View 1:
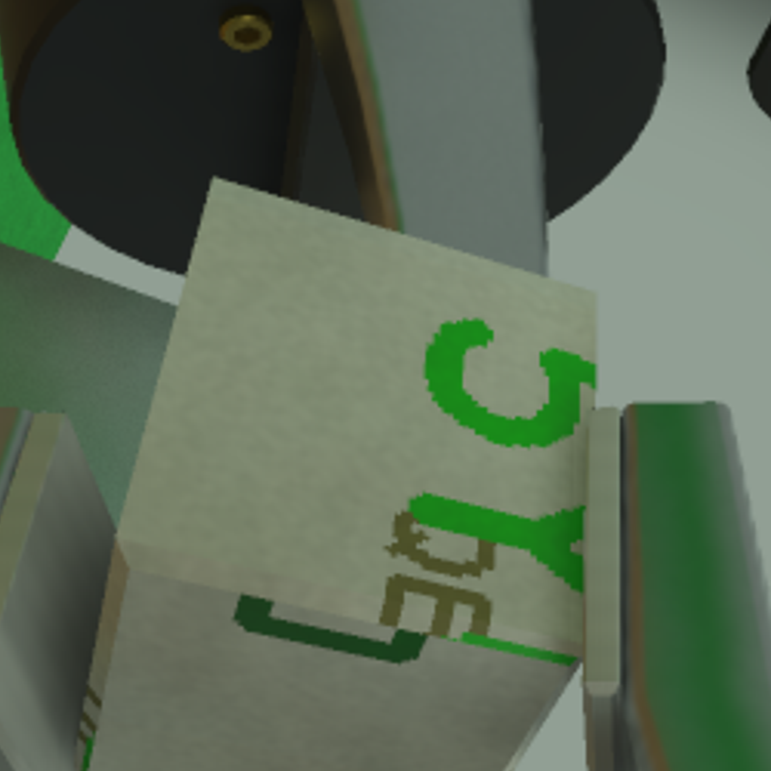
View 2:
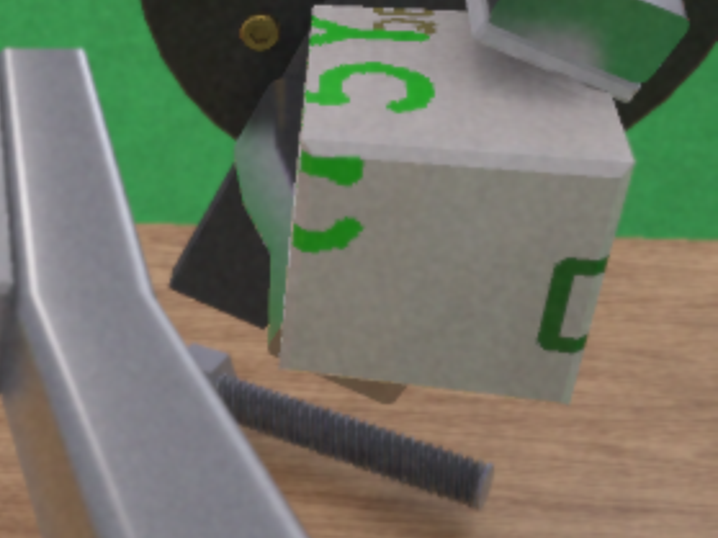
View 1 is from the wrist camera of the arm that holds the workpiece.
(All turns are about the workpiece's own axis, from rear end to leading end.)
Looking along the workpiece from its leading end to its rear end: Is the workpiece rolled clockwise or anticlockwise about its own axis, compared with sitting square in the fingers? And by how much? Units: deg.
anticlockwise, 22°
